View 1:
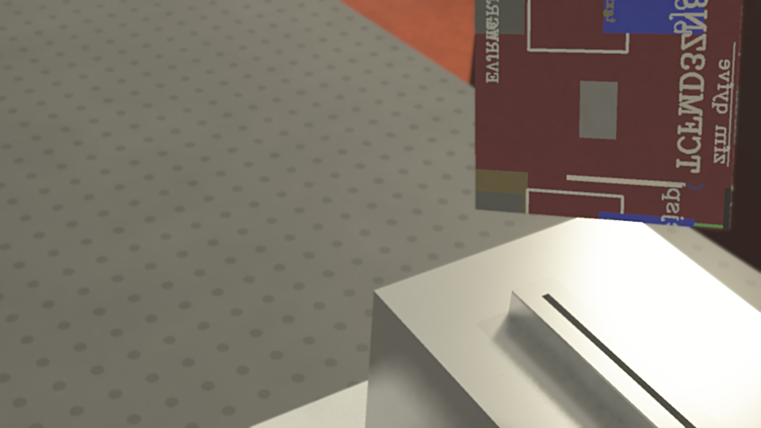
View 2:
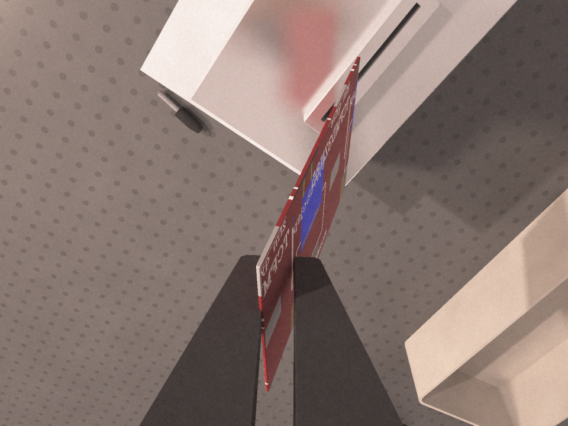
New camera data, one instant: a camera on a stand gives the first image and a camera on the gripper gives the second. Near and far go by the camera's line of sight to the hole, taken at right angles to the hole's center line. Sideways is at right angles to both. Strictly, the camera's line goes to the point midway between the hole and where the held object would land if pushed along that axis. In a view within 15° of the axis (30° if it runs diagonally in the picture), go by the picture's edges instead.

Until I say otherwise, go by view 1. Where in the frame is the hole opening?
x=624, y=366
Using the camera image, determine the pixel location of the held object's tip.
x=596, y=219
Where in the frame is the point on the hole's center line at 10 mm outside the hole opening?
x=632, y=332
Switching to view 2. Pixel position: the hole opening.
x=367, y=66
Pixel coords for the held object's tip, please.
x=350, y=129
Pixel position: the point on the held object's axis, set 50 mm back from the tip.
x=309, y=229
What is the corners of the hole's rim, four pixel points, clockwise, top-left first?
x=416, y=2, x=420, y=6, x=325, y=122, x=320, y=119
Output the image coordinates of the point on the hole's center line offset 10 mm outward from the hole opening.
x=371, y=74
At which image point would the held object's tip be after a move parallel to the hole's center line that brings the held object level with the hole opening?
x=342, y=99
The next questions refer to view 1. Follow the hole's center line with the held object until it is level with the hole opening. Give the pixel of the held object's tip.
x=574, y=325
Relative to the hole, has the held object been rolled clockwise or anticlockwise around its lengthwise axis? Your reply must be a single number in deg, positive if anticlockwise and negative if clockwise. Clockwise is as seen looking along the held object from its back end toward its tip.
34
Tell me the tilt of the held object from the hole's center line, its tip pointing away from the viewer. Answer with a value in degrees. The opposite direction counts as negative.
-19
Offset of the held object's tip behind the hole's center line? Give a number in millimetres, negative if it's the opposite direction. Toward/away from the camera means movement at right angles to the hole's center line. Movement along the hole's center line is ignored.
9.6
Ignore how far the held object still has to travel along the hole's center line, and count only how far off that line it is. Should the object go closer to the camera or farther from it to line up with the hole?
Closer
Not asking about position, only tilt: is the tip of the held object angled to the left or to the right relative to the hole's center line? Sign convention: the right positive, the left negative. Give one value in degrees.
10
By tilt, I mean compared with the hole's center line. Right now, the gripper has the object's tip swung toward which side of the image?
Right
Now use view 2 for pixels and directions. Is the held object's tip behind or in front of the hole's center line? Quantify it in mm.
Behind, 8.7 mm
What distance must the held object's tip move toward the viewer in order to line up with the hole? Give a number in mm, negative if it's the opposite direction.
8.7
